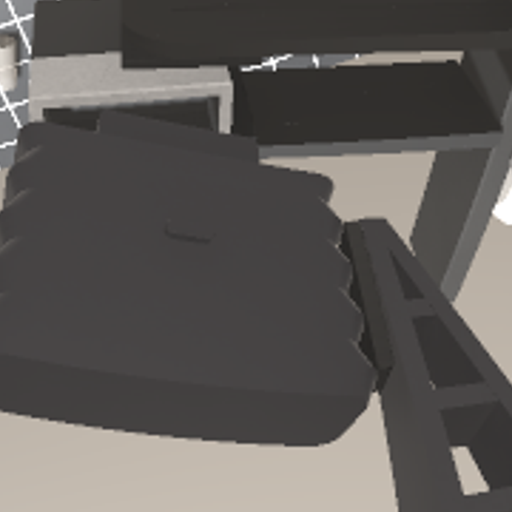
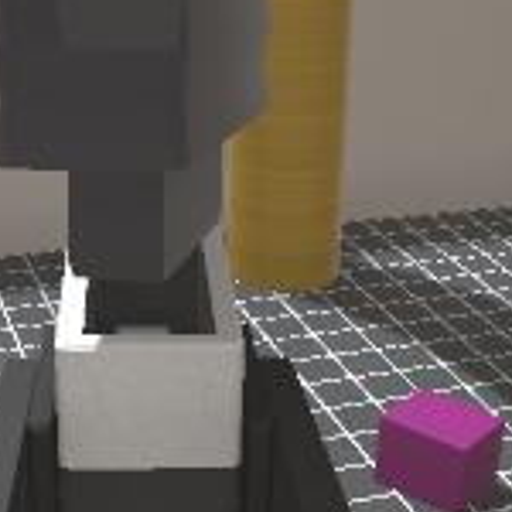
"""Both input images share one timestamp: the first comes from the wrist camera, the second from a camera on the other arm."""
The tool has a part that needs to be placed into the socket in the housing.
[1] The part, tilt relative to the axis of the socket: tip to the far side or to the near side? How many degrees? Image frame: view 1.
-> Far side, 1.0°

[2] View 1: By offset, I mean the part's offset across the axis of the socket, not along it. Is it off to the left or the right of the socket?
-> right

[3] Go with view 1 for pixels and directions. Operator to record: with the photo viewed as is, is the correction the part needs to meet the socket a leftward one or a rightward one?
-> Leftward

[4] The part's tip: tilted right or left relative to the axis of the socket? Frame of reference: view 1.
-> Right

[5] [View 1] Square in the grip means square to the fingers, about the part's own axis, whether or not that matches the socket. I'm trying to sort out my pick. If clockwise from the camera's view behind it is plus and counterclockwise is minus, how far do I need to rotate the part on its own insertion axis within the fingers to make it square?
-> -14.1°

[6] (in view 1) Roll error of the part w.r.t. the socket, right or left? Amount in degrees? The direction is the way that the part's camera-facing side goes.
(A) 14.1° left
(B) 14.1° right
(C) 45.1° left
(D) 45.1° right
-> B

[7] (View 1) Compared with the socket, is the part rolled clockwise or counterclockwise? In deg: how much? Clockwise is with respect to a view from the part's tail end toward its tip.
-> Clockwise, 14.1°

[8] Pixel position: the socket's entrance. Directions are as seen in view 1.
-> [132, 128]

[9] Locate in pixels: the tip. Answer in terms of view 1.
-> [174, 141]

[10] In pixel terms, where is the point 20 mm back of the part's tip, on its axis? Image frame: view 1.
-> [174, 238]

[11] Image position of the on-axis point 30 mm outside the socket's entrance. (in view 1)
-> [154, 277]

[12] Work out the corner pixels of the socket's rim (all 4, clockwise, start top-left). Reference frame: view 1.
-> [42, 108], [220, 94], [217, 146], [49, 160]

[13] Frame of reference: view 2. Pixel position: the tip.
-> [153, 247]

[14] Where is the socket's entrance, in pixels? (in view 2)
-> [147, 270]

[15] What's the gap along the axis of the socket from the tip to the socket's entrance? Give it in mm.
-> 4 mm

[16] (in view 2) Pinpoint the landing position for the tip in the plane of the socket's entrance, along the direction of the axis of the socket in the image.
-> [153, 296]

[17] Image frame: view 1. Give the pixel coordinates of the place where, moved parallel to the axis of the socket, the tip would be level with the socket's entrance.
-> [170, 123]
